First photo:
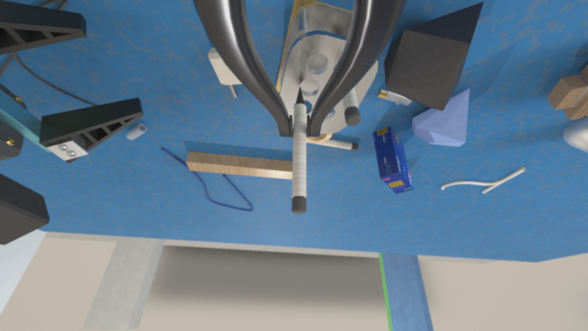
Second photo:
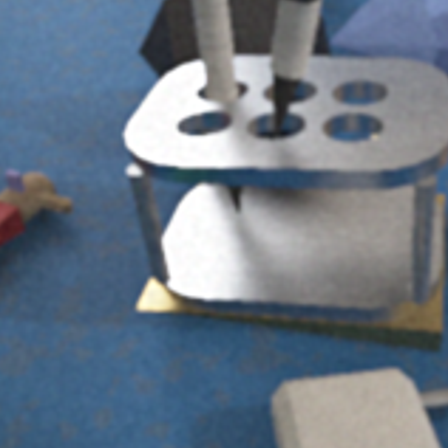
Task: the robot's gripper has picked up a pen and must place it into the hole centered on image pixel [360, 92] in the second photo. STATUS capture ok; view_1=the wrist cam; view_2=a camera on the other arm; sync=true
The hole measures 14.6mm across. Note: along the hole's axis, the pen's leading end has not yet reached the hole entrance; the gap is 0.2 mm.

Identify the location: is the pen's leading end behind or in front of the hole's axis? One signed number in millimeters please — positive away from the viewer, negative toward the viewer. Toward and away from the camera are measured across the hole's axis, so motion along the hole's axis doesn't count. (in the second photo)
-21.8
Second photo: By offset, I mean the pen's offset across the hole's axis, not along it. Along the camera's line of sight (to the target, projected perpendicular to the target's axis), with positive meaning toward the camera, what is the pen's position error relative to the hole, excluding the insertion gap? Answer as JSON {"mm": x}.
{"mm": 21.8}
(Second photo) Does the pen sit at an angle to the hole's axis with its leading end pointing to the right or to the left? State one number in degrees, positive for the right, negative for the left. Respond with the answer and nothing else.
-14
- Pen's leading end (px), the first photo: (300, 87)
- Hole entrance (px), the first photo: (325, 112)
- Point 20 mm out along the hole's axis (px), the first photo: (327, 130)
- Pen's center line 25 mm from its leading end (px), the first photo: (299, 117)
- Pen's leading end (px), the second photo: (275, 137)
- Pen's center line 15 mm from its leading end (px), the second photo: (286, 78)
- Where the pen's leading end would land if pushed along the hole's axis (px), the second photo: (275, 138)
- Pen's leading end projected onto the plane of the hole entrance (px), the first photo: (300, 87)
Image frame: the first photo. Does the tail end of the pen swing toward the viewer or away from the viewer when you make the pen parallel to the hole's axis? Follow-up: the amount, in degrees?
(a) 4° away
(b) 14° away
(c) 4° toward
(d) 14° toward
d
